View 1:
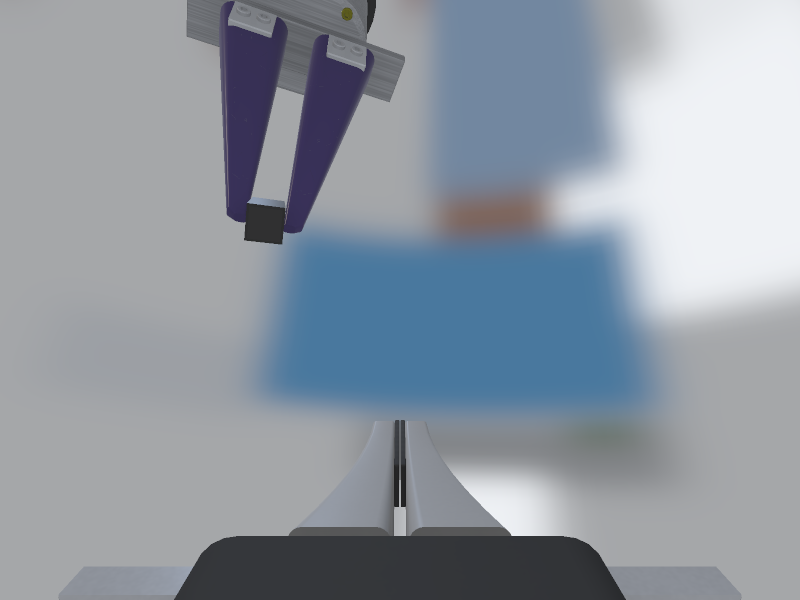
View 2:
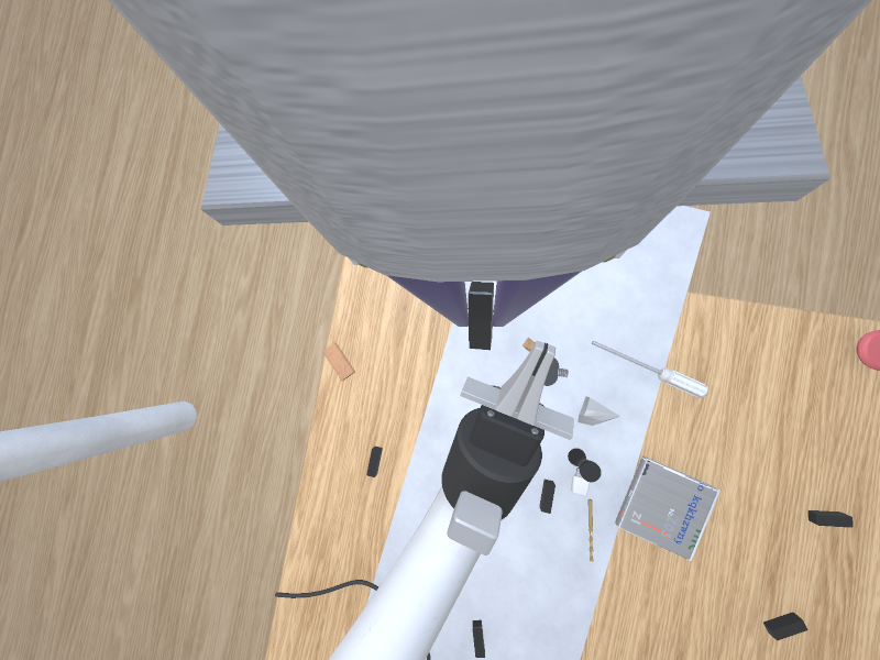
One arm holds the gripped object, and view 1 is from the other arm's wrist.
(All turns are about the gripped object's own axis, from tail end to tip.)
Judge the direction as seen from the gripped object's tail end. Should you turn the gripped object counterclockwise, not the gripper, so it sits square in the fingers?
Yes
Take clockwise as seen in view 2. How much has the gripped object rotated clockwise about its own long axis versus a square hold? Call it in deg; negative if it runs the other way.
6
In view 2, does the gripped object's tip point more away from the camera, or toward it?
Away
